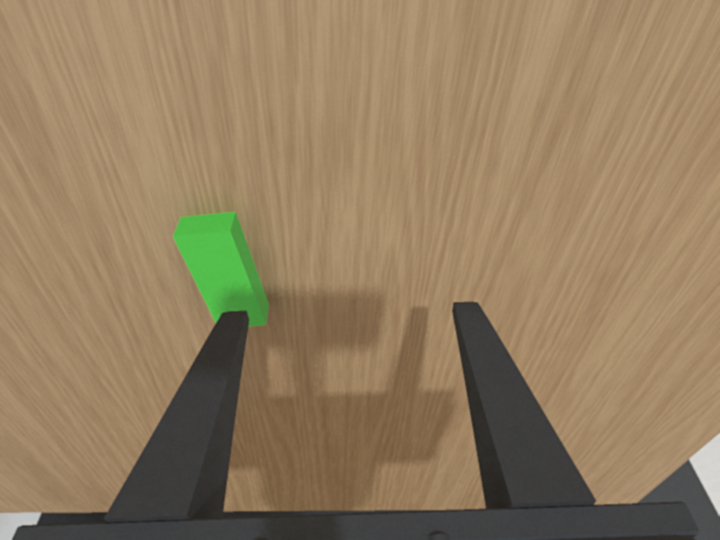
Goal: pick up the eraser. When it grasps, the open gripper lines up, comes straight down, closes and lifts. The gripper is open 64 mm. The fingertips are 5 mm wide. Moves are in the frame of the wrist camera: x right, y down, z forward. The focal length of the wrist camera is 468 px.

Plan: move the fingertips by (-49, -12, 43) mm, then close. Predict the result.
It's held firmly, and lifts cleanly.

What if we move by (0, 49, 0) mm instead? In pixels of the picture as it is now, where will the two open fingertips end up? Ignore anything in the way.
(248, 470) and (452, 463)

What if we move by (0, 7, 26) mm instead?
(265, 326) and (438, 319)
